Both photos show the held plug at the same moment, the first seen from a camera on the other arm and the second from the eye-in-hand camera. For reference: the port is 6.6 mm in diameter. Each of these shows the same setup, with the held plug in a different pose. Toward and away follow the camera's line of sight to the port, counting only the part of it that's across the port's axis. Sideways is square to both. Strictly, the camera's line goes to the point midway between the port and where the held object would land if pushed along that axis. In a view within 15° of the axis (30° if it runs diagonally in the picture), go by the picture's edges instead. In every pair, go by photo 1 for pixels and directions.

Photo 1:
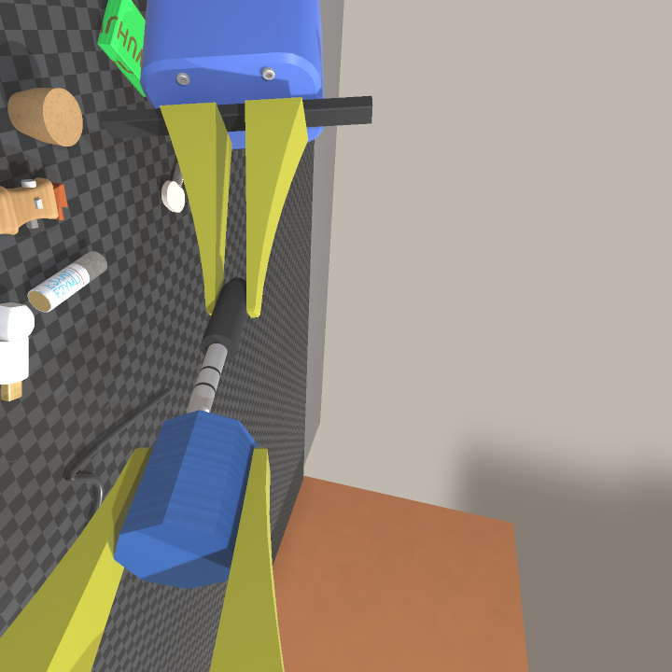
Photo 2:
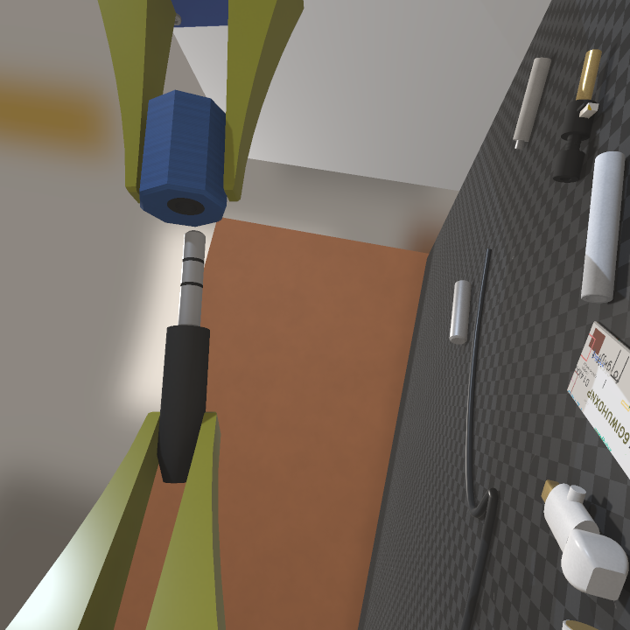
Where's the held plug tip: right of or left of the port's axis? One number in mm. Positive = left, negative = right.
3.2
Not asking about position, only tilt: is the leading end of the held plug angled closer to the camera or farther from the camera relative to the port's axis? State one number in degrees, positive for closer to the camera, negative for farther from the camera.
0
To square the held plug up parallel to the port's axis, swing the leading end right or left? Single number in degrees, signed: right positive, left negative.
0
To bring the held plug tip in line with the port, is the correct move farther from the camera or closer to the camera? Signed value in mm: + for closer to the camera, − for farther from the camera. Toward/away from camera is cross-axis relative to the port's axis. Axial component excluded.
1.4
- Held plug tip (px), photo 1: (197, 414)
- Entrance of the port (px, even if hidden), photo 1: (202, 438)
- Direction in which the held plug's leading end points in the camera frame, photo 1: [0.00, 0.60, -0.80]
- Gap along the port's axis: 8.9 mm

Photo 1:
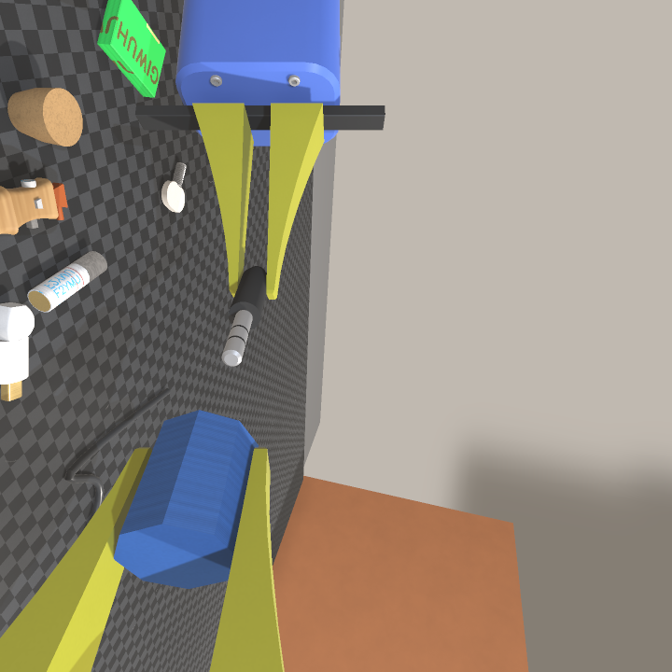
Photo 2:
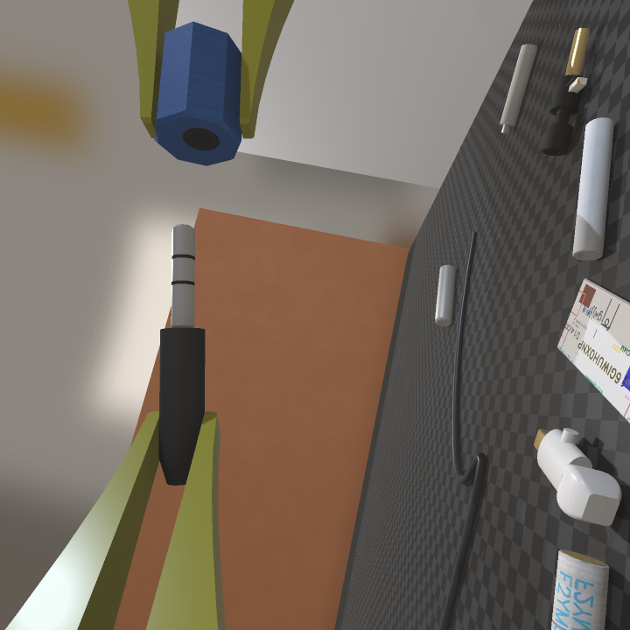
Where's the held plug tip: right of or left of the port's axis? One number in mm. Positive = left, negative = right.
-1.8
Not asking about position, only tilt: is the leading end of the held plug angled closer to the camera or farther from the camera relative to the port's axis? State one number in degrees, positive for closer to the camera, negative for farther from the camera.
7
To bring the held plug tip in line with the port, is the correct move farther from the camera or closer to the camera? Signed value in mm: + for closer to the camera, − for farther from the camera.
-3.0
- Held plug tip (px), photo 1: (231, 359)
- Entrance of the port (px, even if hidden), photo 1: (202, 438)
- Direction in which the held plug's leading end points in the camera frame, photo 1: [0.03, 0.50, -0.87]
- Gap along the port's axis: 30.5 mm

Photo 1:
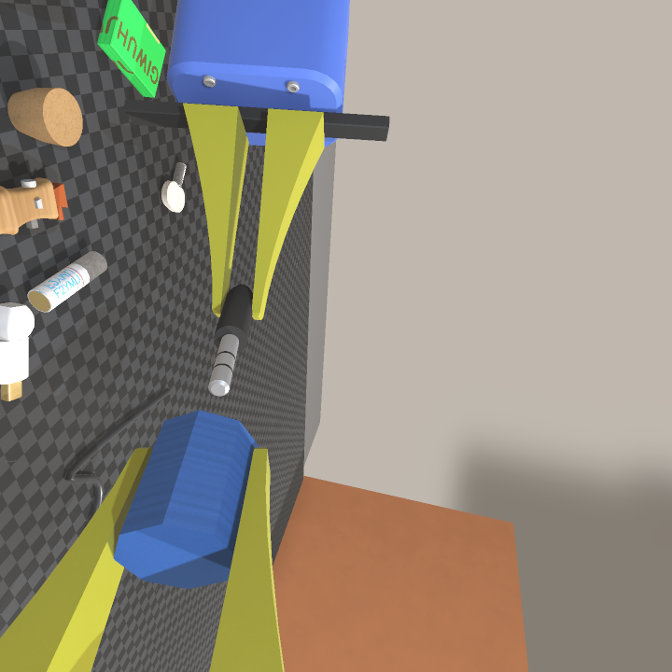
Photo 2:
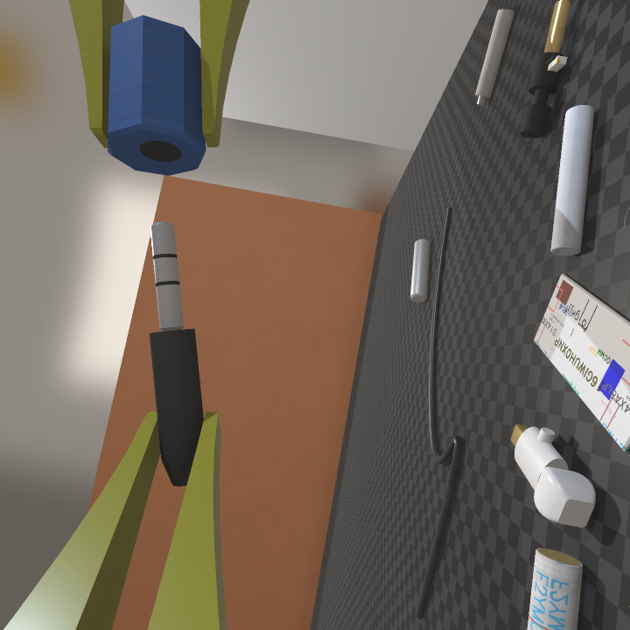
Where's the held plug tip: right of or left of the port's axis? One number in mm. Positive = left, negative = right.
-0.6
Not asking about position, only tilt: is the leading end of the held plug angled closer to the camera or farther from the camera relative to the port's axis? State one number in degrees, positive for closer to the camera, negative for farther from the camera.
8
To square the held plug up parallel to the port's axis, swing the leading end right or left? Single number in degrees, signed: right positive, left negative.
-1
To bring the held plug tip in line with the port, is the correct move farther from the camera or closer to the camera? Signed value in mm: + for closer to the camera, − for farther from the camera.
1.6
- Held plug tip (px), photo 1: (218, 389)
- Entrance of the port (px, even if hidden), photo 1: (202, 438)
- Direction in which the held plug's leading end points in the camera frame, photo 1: [0.07, 0.50, -0.86]
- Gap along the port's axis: 20.7 mm

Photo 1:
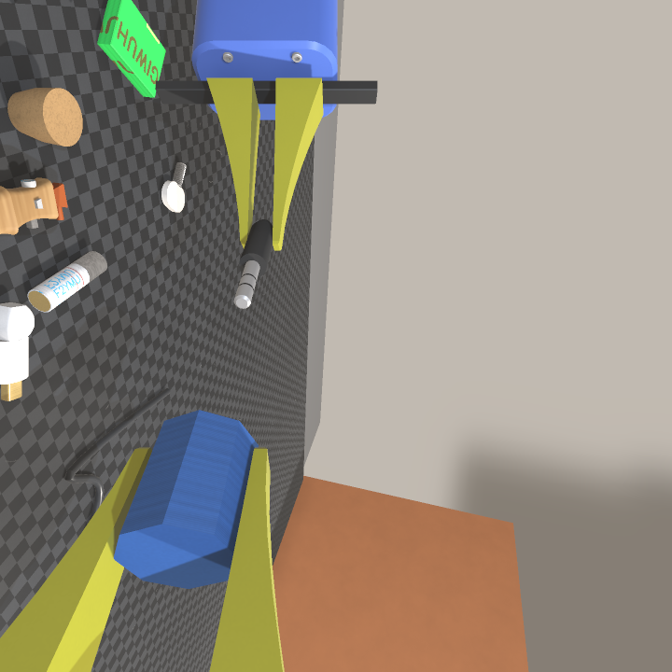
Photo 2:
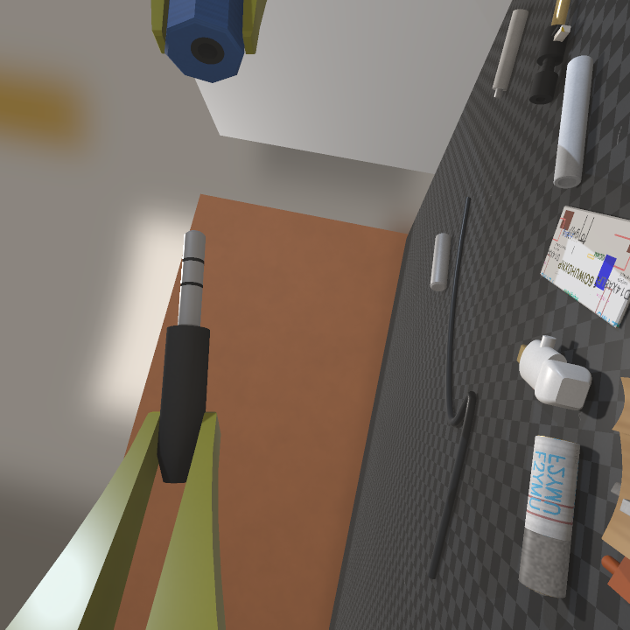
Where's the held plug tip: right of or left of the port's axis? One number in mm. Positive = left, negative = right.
0.0
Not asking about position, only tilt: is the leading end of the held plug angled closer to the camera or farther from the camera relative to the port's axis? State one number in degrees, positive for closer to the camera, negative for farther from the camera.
0
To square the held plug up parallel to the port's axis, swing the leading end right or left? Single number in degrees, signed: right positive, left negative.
0
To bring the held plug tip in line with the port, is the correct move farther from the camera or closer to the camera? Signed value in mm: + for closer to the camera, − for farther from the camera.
0.0
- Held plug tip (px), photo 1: (241, 303)
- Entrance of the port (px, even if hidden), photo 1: (202, 438)
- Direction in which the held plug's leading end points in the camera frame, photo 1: [0.00, 0.60, -0.80]
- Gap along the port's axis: 67.0 mm

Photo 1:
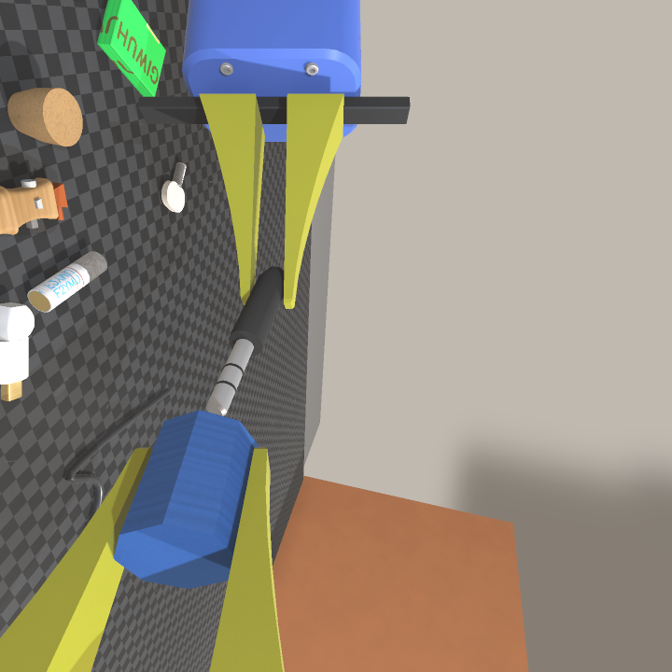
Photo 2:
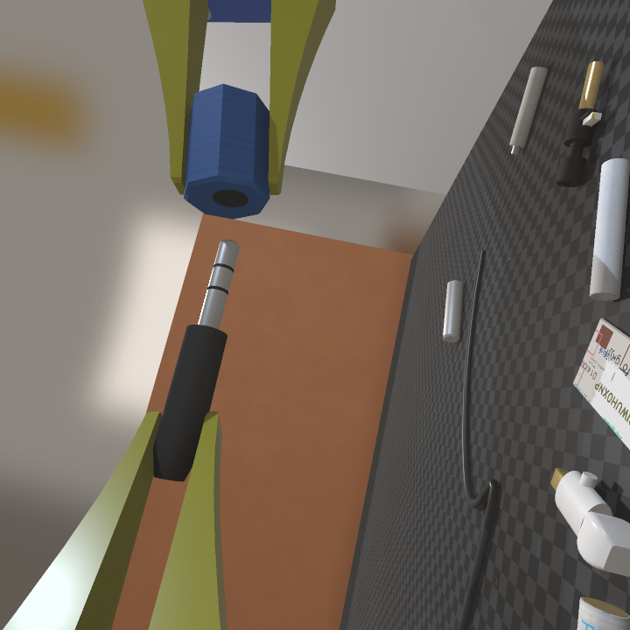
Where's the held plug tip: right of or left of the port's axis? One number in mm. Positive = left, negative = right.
-1.5
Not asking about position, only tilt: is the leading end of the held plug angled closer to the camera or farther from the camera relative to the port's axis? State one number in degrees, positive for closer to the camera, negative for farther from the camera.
-9
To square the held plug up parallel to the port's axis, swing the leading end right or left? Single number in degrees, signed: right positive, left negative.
7
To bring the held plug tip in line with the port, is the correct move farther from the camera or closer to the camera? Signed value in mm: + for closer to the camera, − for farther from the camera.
3.8
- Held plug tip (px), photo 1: (215, 412)
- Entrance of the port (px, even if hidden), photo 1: (202, 438)
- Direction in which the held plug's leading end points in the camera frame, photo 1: [-0.16, 0.67, -0.72]
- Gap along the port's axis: 13.3 mm
